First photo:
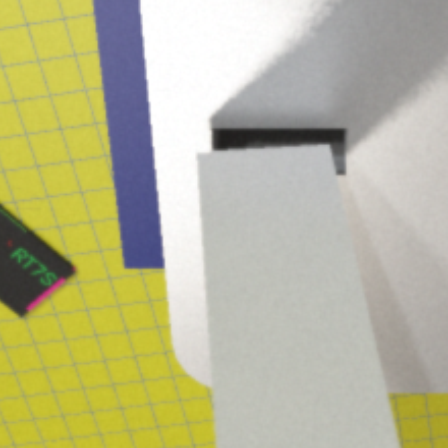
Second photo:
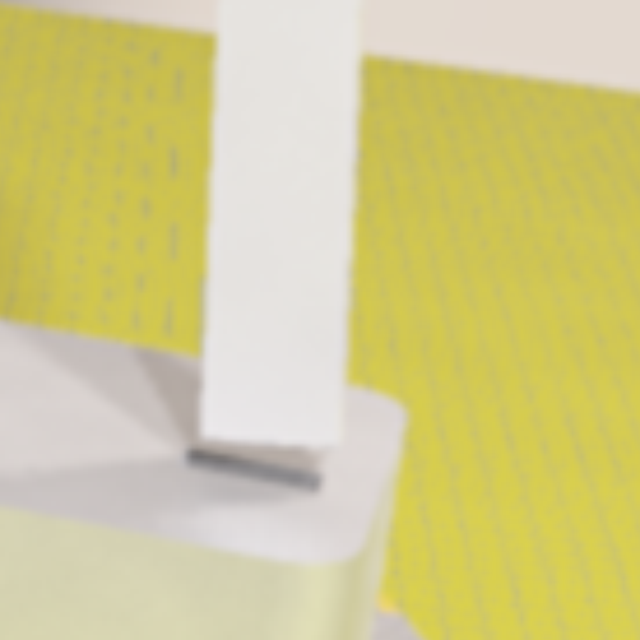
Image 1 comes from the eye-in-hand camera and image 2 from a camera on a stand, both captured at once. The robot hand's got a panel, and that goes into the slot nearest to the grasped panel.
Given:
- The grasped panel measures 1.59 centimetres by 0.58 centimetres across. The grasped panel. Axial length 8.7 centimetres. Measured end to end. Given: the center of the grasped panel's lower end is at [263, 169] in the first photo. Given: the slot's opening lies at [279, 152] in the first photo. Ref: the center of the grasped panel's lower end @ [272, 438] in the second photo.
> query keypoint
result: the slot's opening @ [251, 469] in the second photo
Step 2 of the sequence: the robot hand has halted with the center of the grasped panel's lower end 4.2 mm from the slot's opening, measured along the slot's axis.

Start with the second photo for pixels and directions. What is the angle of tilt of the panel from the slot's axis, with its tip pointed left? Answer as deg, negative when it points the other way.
-6
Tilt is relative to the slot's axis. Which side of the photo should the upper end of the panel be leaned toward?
The right.
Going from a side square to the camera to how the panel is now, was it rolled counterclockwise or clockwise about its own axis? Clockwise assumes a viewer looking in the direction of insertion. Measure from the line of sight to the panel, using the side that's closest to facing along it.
clockwise
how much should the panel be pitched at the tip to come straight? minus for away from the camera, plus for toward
-3°
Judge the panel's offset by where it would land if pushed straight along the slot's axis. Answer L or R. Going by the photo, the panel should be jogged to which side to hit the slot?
L
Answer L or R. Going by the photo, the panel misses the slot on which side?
R
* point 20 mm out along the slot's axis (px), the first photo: [275, 238]
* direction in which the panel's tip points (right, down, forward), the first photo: [-0.11, -0.67, 0.73]
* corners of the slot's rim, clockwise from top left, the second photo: [186, 447], [324, 473], [317, 491], [177, 464]
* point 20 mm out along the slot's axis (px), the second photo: [276, 305]
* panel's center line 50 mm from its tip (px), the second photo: [291, 13]
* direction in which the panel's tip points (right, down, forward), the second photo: [-0.04, 0.99, 0.12]
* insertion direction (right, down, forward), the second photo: [-0.14, 0.97, 0.17]
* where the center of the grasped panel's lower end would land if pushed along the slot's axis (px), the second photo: [267, 472]
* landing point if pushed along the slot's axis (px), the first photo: [264, 152]
